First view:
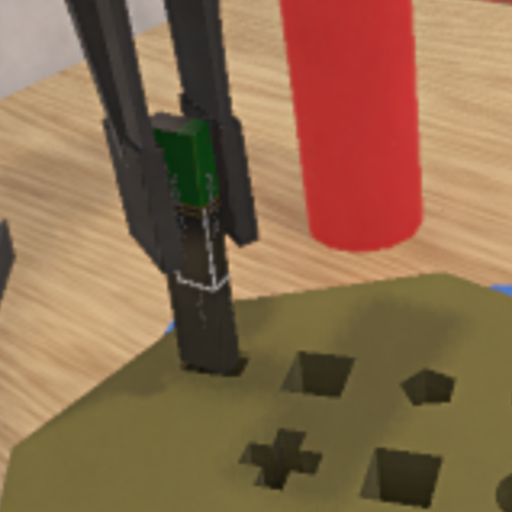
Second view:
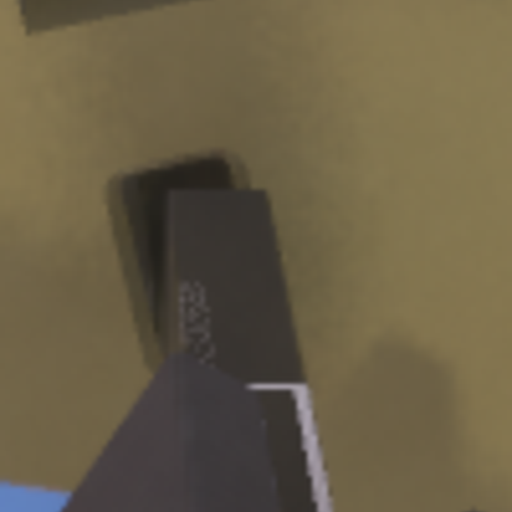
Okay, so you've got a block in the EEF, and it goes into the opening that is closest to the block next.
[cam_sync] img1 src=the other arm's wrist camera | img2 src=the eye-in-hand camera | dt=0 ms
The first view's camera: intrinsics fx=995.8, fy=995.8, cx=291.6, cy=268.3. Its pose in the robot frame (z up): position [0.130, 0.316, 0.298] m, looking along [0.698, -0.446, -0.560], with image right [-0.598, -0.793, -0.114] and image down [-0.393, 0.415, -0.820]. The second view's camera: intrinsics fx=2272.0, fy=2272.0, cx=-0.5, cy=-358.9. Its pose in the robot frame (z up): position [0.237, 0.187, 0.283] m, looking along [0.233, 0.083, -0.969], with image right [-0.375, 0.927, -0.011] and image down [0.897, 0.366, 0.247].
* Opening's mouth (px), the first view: [215, 361]
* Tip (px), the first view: [210, 359]
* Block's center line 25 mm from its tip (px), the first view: [198, 278]
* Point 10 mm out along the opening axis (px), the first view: [208, 330]
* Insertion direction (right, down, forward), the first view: [0.11, 0.82, 0.56]
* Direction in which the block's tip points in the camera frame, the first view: [0.07, 0.82, 0.57]
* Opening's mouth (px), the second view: [194, 266]
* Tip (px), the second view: [217, 283]
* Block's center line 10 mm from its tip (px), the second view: [227, 356]
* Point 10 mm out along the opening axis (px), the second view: [205, 344]
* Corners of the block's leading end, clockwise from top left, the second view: [165, 188], [269, 187], [268, 376], [166, 376]
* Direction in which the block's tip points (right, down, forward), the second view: [0.03, -0.20, 0.98]
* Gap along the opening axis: 2 mm
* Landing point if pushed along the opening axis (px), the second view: [215, 270]
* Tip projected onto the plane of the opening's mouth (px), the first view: [211, 364]
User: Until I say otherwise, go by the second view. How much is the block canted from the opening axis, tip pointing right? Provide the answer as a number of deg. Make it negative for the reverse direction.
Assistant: 0
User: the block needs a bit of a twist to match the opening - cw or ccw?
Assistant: ccw
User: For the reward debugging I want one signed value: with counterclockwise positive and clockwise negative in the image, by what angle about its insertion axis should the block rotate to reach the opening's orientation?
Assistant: 12°
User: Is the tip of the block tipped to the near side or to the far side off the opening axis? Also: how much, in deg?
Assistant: 3° to the far side
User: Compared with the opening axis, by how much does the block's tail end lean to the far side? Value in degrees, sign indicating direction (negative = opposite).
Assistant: -3
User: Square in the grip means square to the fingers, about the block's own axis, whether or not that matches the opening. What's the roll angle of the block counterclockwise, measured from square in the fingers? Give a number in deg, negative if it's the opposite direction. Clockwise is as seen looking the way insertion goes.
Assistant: 32
